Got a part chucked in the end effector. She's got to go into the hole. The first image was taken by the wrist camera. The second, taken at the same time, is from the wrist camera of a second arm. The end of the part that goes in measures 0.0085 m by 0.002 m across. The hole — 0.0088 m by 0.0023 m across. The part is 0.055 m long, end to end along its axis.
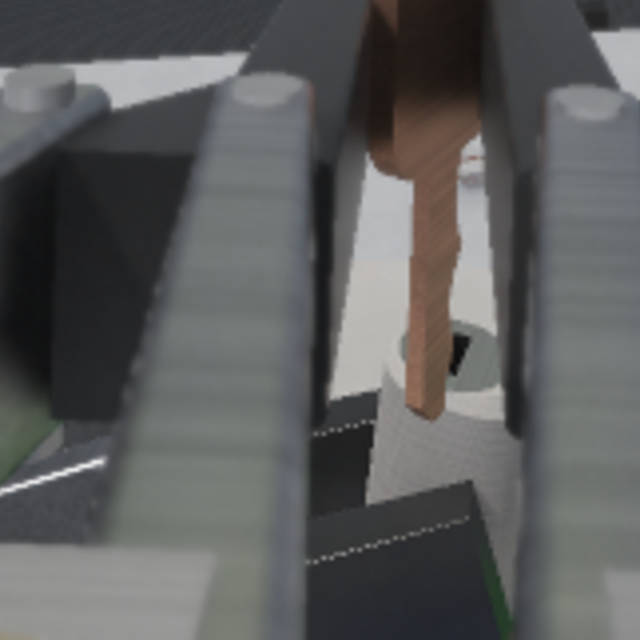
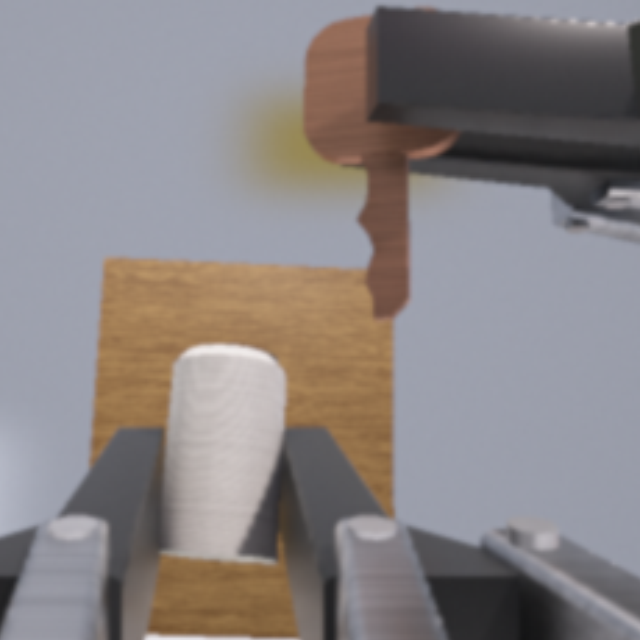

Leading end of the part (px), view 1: (431, 412)
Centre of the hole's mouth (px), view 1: (455, 354)
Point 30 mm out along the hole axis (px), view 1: (488, 120)
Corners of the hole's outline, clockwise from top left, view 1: (455, 332), (472, 337), (455, 376), (437, 371)
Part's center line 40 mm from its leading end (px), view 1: (445, 34)
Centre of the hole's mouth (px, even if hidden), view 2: (231, 358)
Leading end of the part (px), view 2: (382, 319)
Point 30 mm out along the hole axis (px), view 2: (244, 187)
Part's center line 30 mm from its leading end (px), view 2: (382, 144)
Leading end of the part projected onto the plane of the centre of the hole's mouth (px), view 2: (383, 366)
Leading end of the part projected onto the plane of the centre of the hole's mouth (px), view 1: (421, 482)

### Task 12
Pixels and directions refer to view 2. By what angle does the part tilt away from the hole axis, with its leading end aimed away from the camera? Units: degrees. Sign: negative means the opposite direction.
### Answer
6

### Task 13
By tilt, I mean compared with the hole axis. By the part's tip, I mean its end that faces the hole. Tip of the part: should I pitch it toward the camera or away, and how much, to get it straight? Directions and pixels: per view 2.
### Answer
Toward, 6°

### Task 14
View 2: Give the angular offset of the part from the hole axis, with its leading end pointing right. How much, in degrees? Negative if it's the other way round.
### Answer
0

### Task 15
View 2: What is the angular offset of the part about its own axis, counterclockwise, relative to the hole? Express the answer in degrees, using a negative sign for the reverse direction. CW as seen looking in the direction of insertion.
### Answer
-12

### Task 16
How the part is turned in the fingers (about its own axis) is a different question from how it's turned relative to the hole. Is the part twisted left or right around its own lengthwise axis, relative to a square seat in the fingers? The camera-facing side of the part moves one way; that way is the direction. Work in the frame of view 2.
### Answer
Left
